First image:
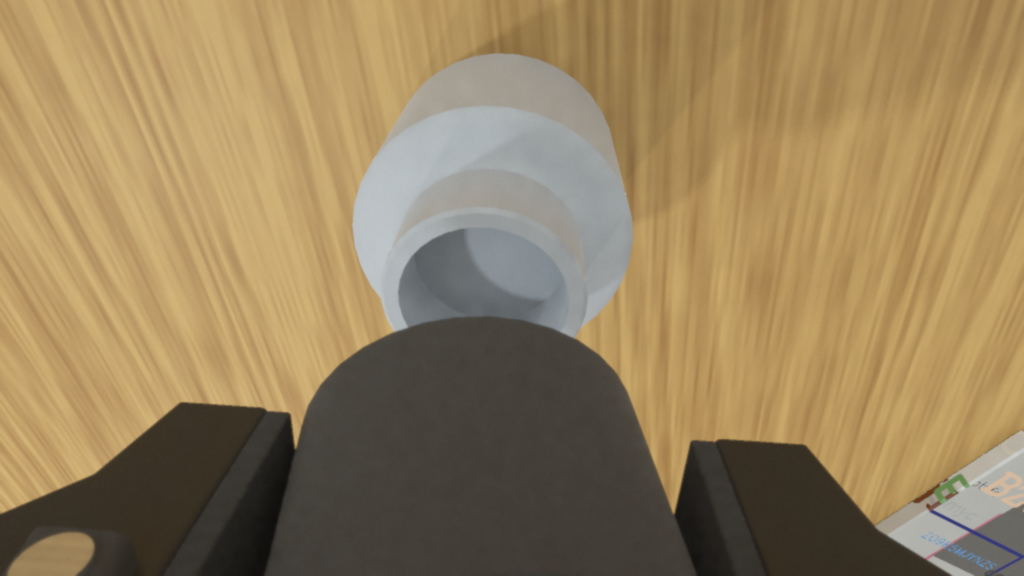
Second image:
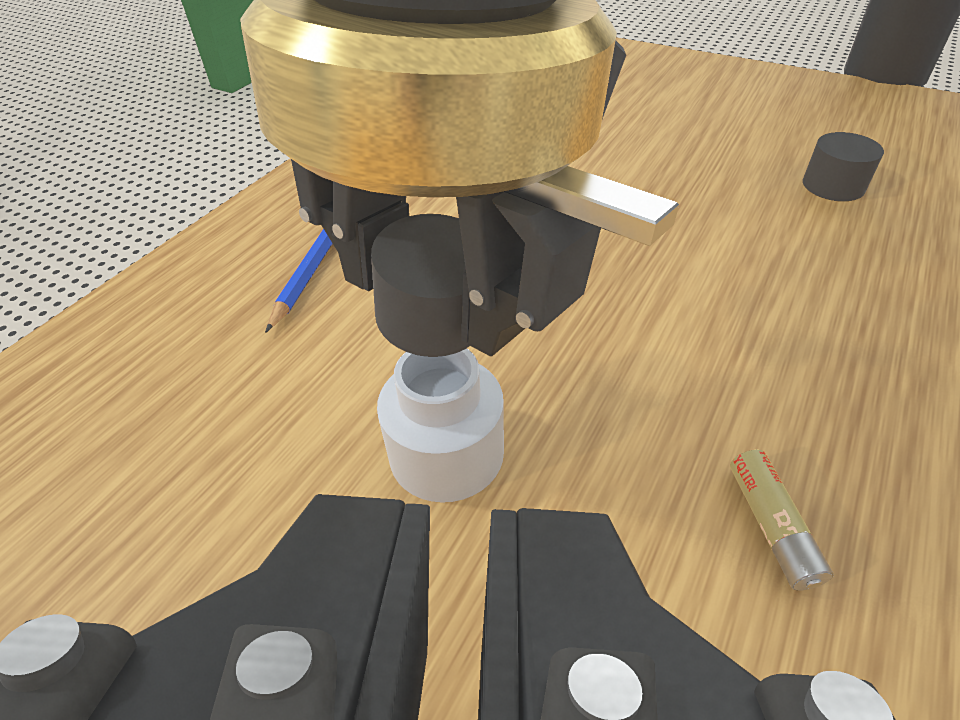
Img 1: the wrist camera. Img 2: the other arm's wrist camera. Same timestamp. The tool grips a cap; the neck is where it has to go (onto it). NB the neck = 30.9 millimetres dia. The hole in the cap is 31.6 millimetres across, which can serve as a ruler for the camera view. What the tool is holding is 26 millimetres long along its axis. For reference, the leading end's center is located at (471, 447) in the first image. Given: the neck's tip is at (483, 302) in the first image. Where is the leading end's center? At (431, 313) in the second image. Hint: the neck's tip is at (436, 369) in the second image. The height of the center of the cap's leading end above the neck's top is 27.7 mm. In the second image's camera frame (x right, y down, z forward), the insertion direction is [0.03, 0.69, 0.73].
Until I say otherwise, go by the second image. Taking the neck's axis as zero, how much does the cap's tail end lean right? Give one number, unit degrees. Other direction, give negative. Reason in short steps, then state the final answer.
Leading end at (431, 313)
20 mm back along its center line: (433, 268)
If it were straight, that would be at (425, 264)
The difference has a component of 7.2 px right
At about 3.32 px/mm, that's 7.2 / 3.32 = 2.2 mm
Its tail end leans asin(2.2 / 20) = 6° that way, so its leading end points left
=> 6

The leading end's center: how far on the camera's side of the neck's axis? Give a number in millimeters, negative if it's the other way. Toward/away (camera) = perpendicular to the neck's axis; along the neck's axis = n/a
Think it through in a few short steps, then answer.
The second image: leading end at (431, 313), neck at (436, 369)
The first image: leading end at (471, 447), neck at (483, 302)
Let g be the gap along the axis, d the offset away from the second image's camera, and s the offset to the right in the second image
s ≈ 0.7 mm
In the second image it looks 18.2 mm out along the axis: 0.68 g + 0.73 d = 18.2
In the first image it looks 16.0 mm out along the axis: 0.58 g - 0.51 d - 0.63 s = 16.0
Solving: g = 27.6 mm, d = -0.8 mm
=> 0.8

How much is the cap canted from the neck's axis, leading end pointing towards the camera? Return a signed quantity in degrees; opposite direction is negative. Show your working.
If it were straight, the cap would be seen about 48° from end-on
It's seen about 43° from end-on
Its tail end leans 48 - 43 = 5° closer to the camera, so its leading end points farther from the camera
=> -5
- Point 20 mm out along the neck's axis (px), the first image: (469, 398)
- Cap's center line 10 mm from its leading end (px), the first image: (476, 526)
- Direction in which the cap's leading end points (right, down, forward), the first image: [-0.10, -0.54, 0.84]
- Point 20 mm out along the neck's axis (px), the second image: (431, 329)
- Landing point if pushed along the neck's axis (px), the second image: (438, 371)
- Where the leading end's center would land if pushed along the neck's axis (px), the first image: (490, 303)
